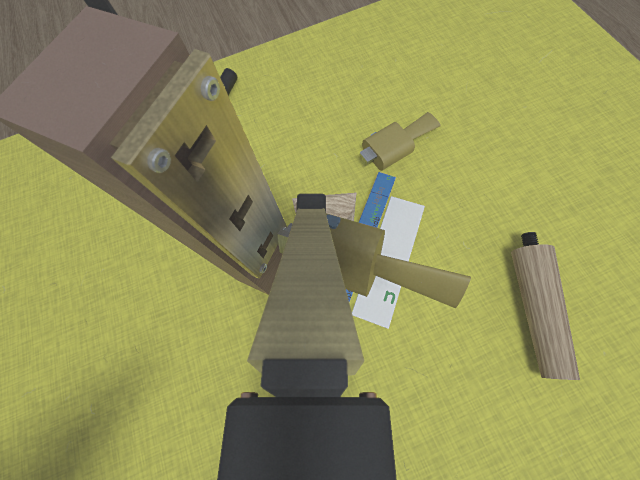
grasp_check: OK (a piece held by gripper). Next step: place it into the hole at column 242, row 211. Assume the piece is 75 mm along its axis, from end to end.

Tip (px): (284, 235)
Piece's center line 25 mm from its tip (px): (336, 252)
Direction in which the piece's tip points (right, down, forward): [-0.91, -0.29, 0.30]
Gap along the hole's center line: 13.9 mm
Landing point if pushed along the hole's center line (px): (257, 223)
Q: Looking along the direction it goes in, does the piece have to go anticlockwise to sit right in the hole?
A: Yes
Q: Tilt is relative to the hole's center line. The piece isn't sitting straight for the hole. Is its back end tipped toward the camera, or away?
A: Toward
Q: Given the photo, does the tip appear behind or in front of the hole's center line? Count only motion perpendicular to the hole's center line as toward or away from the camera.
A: Behind
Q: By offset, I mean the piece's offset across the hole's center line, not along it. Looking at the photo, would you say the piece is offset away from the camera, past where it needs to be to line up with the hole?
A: Yes
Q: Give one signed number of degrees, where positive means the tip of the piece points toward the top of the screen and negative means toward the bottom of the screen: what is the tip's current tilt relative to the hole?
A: -4.3
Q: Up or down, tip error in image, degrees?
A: Down 4.3°
